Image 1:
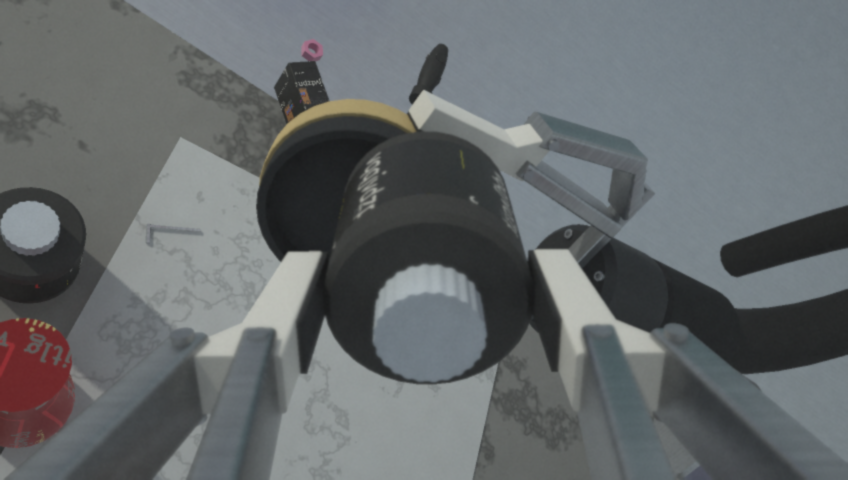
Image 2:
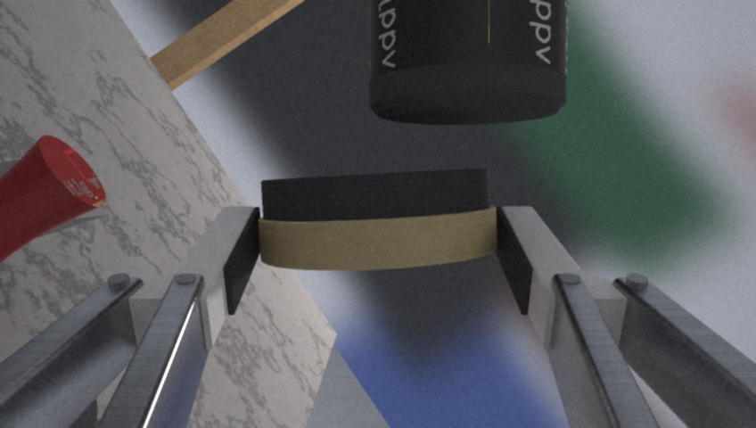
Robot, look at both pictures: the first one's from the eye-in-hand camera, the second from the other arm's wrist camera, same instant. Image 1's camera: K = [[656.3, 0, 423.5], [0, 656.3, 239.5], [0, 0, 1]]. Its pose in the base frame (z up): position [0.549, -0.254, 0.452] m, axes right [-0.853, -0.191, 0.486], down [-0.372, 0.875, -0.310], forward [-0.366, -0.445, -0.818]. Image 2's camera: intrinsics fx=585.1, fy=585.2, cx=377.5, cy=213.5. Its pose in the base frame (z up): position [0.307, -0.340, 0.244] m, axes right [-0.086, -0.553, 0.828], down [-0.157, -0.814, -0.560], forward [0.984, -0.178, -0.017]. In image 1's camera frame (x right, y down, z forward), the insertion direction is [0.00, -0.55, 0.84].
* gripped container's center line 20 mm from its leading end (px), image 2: (465, 43)
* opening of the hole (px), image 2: (374, 174)
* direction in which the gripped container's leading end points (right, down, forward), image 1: [-0.01, -0.50, 0.87]
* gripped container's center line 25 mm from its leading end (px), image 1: (427, 245)
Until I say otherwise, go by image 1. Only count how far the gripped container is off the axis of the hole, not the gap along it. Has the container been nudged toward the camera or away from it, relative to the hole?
Toward it
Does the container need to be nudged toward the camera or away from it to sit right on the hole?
Away from it
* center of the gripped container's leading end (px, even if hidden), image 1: (426, 207)
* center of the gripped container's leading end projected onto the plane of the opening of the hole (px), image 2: (467, 169)
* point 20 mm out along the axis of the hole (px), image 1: (346, 248)
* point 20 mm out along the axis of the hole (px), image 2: (371, 109)
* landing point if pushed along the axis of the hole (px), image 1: (425, 184)
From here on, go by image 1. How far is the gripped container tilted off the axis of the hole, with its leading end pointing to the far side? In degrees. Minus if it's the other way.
3.2
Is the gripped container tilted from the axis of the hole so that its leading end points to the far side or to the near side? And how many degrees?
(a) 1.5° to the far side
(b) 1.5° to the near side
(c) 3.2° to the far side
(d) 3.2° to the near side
c
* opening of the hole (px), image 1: (352, 218)
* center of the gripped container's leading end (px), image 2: (465, 114)
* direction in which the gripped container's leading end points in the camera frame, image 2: [0.00, 1.00, 0.03]
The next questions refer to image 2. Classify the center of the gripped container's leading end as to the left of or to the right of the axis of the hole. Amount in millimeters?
27.6 mm right
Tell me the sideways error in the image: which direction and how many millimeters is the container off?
Right, 27.6 mm
